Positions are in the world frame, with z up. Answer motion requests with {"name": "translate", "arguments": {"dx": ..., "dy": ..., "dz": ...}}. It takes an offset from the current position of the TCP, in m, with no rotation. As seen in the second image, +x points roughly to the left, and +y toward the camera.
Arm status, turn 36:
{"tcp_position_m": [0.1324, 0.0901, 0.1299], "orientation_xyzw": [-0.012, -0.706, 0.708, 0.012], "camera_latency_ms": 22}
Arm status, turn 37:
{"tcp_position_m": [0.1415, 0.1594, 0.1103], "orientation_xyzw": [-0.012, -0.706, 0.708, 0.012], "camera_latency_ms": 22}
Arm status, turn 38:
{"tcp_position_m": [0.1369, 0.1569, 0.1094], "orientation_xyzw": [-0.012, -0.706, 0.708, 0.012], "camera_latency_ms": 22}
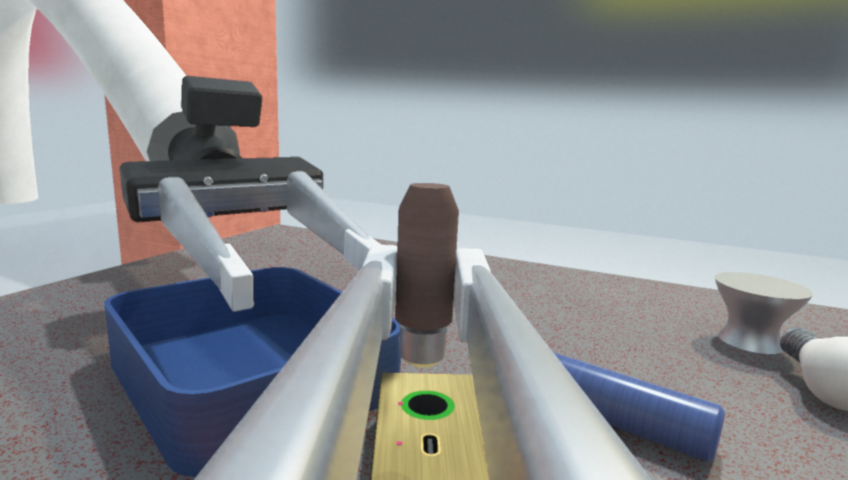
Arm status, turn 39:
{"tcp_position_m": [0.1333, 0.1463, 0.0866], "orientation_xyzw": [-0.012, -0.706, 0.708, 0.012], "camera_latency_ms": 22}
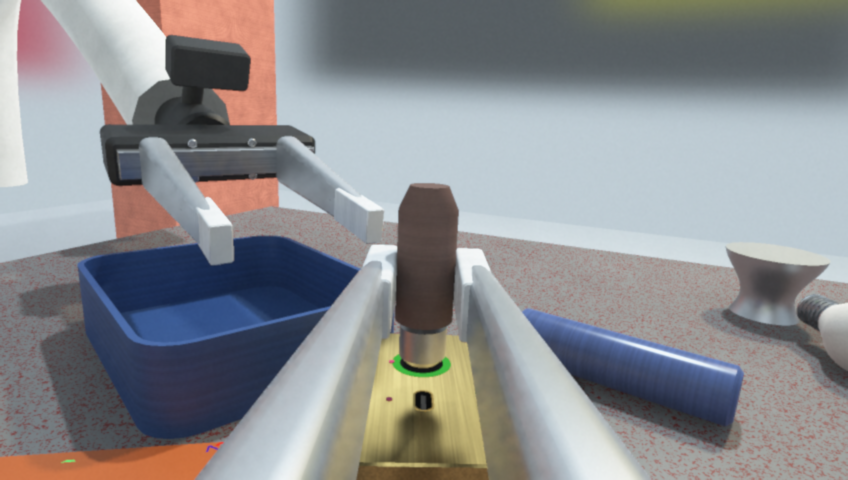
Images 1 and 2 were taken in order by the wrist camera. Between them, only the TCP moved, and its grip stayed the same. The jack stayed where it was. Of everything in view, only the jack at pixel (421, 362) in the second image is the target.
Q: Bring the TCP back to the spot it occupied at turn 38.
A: {"name": "translate", "arguments": {"dx": 0.0036, "dy": 0.0106, "dz": 0.0228}}
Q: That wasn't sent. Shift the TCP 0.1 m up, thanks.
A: {"name": "translate", "arguments": {"dx": 0.0000, "dy": 0.0000, "dz": 0.1000}}
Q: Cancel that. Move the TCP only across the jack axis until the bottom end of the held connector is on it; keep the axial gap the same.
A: {"name": "translate", "arguments": {"dx": -0.0007, "dy": -0.0174, "dz": 0.0000}}
